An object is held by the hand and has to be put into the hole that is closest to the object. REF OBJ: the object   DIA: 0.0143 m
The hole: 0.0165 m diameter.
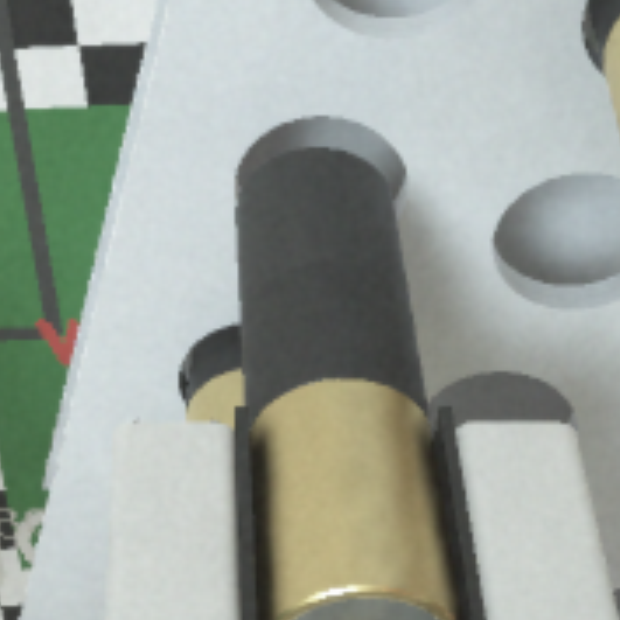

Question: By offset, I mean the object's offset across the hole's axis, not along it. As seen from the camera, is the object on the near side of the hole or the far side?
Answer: near
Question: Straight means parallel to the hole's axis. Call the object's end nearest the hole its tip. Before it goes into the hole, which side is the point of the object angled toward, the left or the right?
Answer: It's angled toward the left.
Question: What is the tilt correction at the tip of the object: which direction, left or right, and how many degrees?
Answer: Right, 4°
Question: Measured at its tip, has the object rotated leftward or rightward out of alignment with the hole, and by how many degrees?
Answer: Leftward, 4°
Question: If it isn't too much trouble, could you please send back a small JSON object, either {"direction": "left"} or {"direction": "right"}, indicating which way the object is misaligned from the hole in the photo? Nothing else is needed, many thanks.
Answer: {"direction": "left"}
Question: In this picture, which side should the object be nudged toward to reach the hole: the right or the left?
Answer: It should be nudged toward the right.
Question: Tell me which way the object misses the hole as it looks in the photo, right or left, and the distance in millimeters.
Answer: Left, 0.7 millimeters
